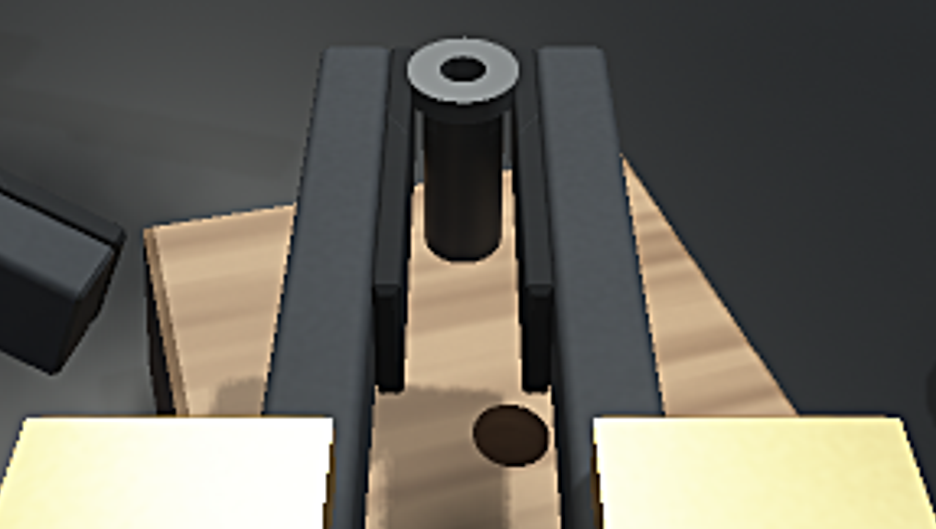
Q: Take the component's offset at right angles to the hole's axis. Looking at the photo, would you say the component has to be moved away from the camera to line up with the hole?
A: No
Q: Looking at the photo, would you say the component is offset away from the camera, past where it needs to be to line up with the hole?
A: Yes
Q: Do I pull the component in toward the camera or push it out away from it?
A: Pull it in toward the camera, 3.6 mm.
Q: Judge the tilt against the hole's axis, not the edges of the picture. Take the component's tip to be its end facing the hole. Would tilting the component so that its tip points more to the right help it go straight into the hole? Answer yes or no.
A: no
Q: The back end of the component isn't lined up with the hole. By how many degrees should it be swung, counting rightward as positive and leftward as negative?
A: +4°
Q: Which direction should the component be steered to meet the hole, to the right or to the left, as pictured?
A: It should be steered to the right.
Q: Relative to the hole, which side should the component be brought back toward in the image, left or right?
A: Right
